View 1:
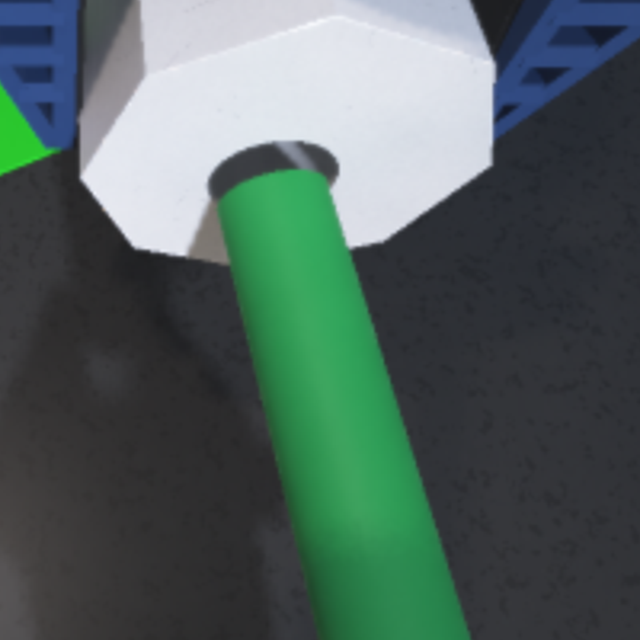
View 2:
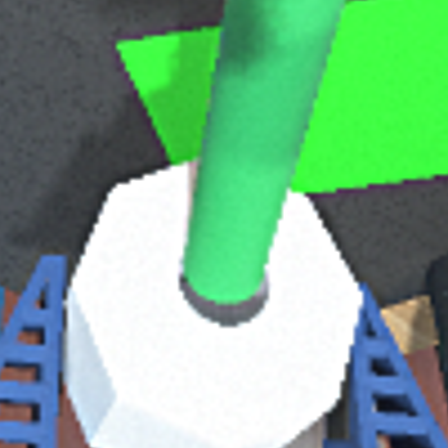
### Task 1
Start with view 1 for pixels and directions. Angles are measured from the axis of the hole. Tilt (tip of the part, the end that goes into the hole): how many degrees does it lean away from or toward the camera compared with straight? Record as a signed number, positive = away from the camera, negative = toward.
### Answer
-8°
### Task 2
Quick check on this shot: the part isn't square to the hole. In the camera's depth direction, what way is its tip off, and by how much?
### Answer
Toward the camera, 8°
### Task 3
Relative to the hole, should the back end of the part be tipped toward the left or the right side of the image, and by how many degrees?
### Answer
Toward the left side, 5 degrees
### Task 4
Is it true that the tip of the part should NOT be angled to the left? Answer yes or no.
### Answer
yes
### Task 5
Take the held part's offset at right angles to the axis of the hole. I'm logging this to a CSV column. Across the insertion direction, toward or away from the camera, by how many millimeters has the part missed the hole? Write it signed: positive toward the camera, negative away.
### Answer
-2.5
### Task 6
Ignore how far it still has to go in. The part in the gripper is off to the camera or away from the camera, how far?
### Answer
Away from the camera, 2.5 mm.
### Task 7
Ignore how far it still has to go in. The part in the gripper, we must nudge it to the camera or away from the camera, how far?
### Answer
To the camera, 2.5 mm.
